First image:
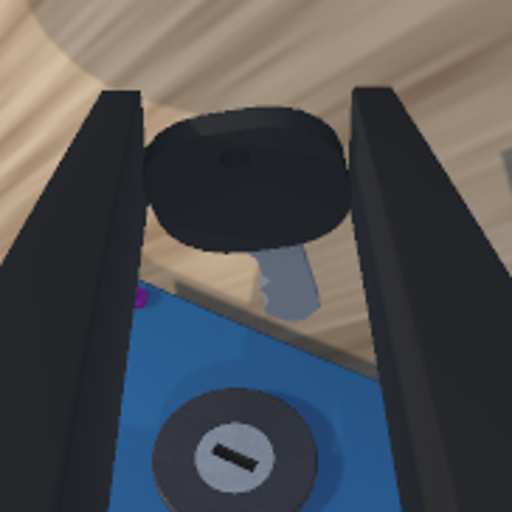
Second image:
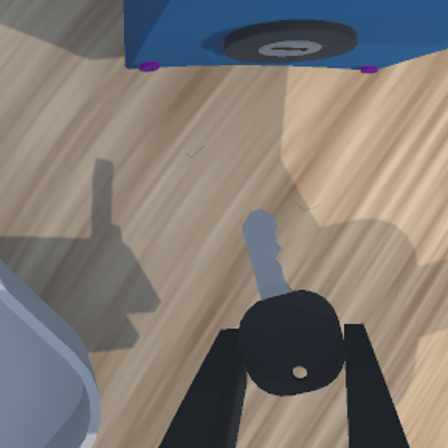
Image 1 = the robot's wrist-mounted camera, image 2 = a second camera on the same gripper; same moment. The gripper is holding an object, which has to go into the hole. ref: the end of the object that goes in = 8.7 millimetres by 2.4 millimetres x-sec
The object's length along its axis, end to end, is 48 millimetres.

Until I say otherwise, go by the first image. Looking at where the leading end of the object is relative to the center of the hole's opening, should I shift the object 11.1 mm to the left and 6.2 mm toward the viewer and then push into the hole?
No. Swing the object's tail end 11.2 deg to the right and 5.0 deg away from the viewer, pivoting on its leading end. Twist it 28.7 deg clockwise, as seen from its tail end. Then make that move, and slide it straight in.

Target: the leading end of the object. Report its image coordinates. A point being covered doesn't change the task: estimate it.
[295, 314]

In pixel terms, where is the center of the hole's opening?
[234, 457]

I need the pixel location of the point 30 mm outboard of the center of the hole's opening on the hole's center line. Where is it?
[227, 376]

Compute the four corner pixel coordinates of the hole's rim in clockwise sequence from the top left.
[216, 442], [259, 461], [252, 472], [210, 453]

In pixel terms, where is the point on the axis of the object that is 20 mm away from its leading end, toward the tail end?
[270, 246]

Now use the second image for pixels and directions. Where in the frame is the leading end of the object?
[256, 210]

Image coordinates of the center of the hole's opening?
[290, 48]

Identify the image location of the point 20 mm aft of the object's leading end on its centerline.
[276, 288]

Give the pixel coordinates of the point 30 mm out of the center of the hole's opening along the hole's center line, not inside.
[297, 173]

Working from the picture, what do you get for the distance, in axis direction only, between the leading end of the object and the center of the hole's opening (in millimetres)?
38.5 mm

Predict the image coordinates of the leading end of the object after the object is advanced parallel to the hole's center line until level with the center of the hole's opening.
[246, 58]

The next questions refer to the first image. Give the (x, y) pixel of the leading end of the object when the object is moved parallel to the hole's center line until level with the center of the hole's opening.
[292, 427]

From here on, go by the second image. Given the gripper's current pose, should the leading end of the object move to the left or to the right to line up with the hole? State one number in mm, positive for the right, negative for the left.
10.4

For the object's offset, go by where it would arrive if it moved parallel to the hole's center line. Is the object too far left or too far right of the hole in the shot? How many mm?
Left, 10.4 mm
